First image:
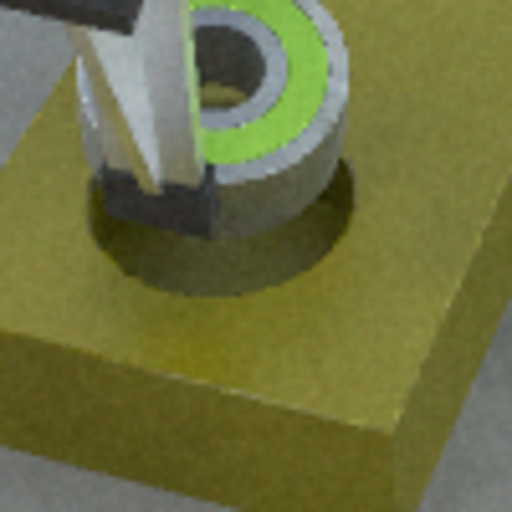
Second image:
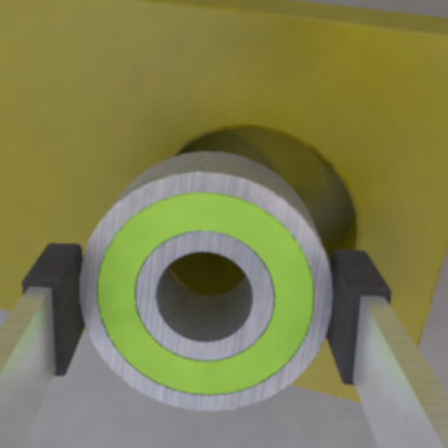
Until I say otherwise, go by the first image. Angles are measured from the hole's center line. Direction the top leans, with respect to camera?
Toward the camera.

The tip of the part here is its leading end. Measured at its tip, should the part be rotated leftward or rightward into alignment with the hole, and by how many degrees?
Rightward, 3.9°

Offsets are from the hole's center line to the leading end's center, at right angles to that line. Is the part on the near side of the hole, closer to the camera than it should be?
No

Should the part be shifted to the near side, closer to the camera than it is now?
Yes
